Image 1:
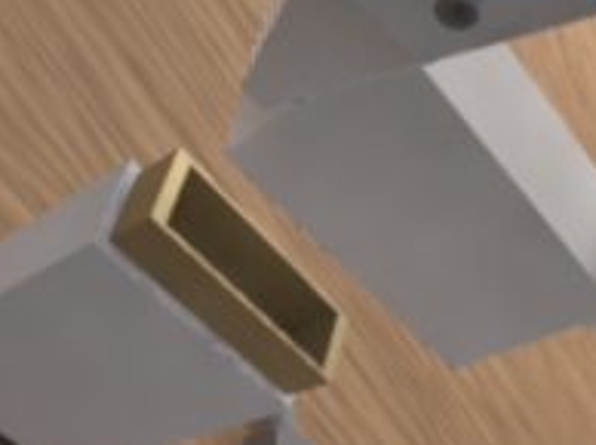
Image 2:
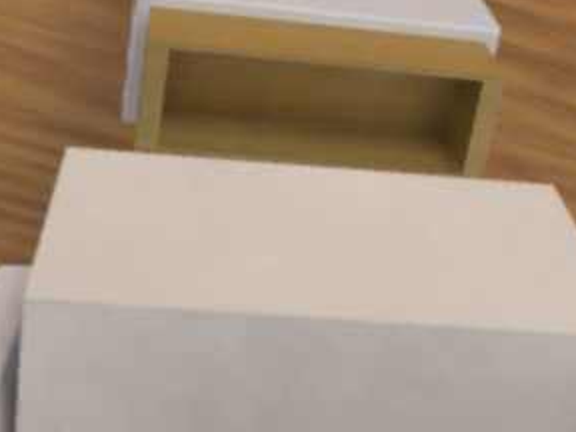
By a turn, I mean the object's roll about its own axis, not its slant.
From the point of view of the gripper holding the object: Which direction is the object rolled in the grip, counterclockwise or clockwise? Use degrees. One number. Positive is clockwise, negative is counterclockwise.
7
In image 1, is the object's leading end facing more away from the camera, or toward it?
Away
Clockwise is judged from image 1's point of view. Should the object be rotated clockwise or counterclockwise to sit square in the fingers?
Counterclockwise
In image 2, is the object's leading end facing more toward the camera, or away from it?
Away
